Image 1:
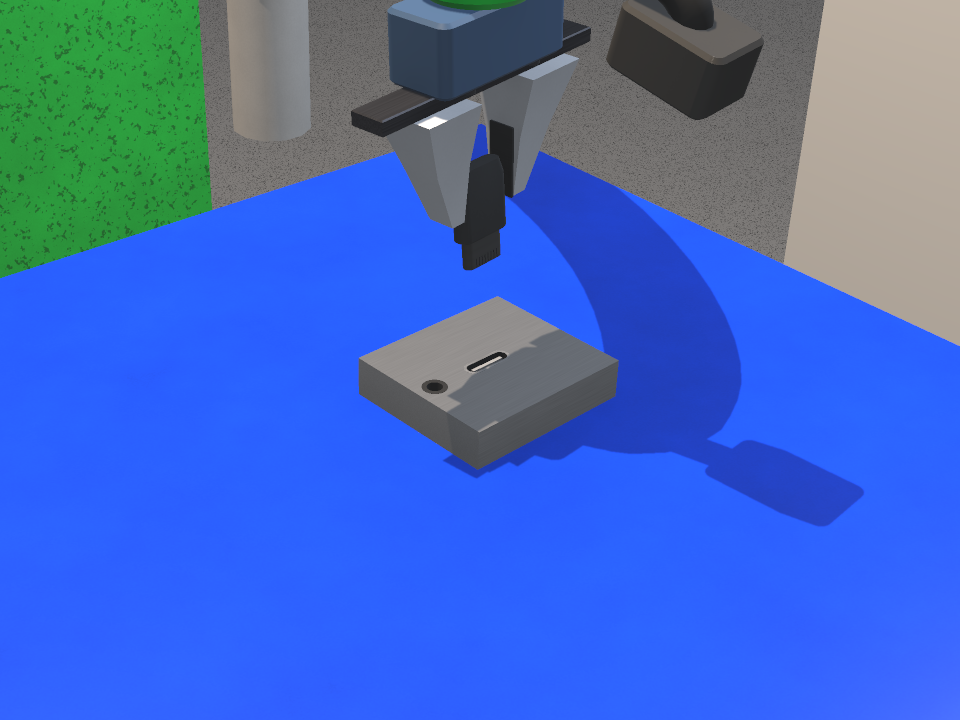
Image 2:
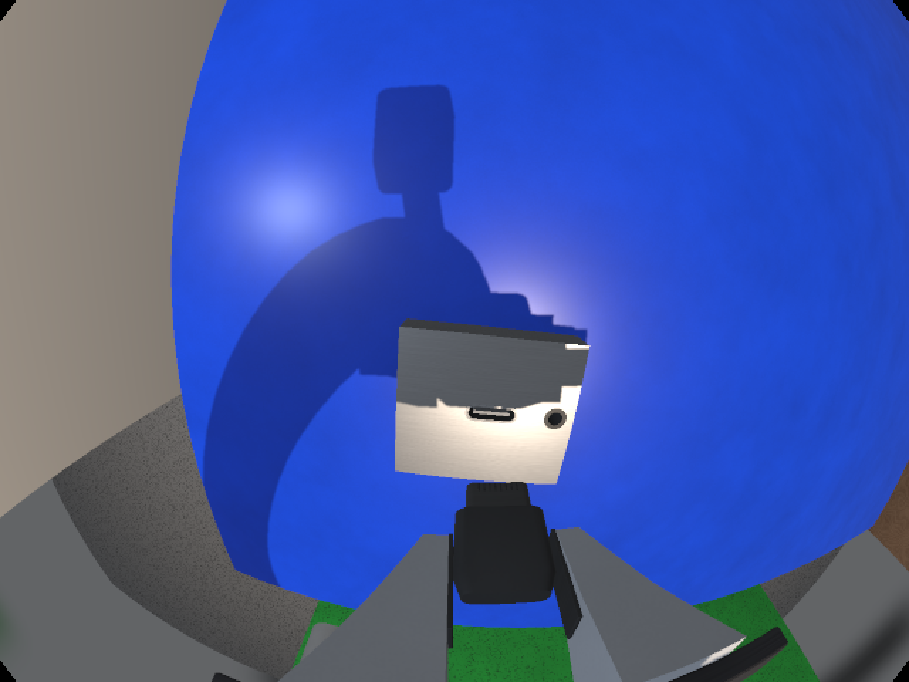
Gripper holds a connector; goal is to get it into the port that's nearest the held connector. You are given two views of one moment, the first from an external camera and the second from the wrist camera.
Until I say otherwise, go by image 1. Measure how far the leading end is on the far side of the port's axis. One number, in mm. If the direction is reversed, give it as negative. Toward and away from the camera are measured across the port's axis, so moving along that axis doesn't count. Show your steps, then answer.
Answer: Image 1: leading end at [481, 261], port at [486, 361]
Image 2: leading end at [496, 487], port at [491, 414]
Let g be the gap along the axis, d the offset away from image 1's camera, and s the offset to the right in image 1
s ≈ -3.4 mm
In image 1 it looks 37.7 mm out along the axis: 0.85 g + 0.52 d = 37.7
In image 2 it looks -0.9 mm across the axis (right is positive): -0.85 d - 0.52 s = -0.9
Solving: g = 42.4 mm, d = 3.1 mm
Answer: 3.1
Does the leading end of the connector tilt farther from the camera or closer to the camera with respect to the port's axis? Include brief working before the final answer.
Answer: If it were straight, the connector would be seen about 62° from end-on
It's seen about 65° from end-on
Its rear end leans 65 - 62 = 3° farther from the camera, so its leading end points closer to the camera
Answer: Closer
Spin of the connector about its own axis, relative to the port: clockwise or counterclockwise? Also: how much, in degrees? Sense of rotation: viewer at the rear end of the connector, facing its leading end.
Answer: 5 degrees counterclockwise
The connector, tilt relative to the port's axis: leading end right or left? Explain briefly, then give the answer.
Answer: Leading end at [481, 261]
30 mm back along its center line: [477, 187]
If it were straight, that would be at [484, 188]
The difference has a component of 6.9 px left
At about 2.73 px/mm, that's 6.9 / 2.73 = 2.5 mm
Its rear end leans asin(2.5 / 30) = 5° that way, so its leading end points right
Answer: Right
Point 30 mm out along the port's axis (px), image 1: [489, 294]
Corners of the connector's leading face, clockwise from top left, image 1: [460, 268], [493, 251], [503, 254], [470, 271]
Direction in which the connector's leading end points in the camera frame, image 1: [0.05, 0.88, 0.48]
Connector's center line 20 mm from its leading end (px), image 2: [501, 537]
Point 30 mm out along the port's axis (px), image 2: [496, 453]
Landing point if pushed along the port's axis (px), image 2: [490, 423]
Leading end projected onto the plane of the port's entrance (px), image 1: [478, 357]
